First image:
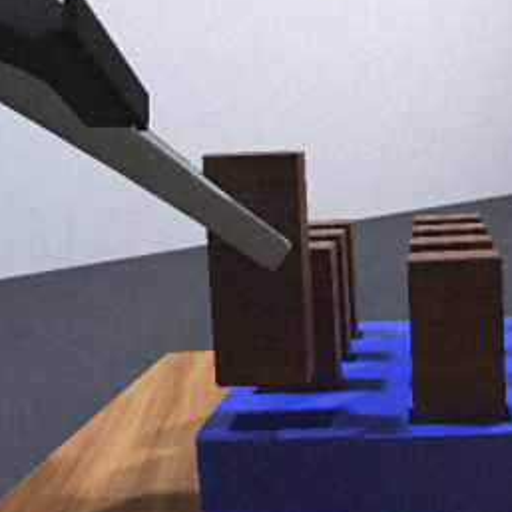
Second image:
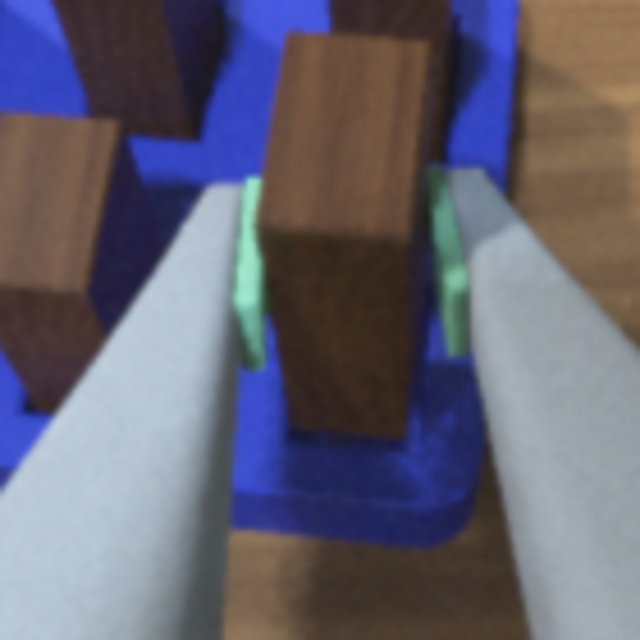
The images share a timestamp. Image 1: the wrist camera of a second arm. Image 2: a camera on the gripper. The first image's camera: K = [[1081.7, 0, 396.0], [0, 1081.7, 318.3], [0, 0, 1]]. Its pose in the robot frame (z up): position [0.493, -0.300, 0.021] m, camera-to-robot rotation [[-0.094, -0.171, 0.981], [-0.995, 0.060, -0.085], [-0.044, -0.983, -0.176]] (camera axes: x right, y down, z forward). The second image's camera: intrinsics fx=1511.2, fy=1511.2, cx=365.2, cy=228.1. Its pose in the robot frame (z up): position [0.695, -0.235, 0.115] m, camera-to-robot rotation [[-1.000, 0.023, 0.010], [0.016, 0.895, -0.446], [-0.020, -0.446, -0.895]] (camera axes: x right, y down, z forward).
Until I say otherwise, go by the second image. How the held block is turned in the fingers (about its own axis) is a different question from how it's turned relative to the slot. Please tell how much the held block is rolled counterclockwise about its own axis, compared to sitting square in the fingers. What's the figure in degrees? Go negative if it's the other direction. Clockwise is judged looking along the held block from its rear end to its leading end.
-10
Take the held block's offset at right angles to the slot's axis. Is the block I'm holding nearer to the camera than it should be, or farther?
It's nearer than it should be.
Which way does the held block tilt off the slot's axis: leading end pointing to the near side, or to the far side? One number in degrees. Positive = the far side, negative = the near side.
-1
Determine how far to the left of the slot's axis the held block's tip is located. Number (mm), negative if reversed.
0.4
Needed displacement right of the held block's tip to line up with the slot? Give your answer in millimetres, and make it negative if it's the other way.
0.4
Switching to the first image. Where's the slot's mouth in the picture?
(283, 419)
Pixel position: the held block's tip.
(266, 379)
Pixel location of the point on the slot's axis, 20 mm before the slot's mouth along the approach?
(277, 318)
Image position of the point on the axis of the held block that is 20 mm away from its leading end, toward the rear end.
(261, 277)
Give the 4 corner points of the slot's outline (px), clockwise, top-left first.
(240, 411), (336, 408), (330, 427), (227, 430)
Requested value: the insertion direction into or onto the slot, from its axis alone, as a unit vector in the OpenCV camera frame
[0.04, 0.98, 0.18]
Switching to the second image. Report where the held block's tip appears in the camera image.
(358, 352)
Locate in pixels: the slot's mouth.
(363, 356)
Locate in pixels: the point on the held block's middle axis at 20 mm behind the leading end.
(353, 265)
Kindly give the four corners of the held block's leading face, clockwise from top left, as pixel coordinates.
(316, 273), (420, 283), (403, 436), (294, 425)
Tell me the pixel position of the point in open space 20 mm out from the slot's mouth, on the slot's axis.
(358, 277)
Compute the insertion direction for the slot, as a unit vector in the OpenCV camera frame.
[0.02, 0.45, 0.89]
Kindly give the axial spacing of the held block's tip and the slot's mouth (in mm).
8.0 mm
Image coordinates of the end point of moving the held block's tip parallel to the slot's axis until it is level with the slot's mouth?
(360, 381)
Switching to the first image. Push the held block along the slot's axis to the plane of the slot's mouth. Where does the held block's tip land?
(269, 419)
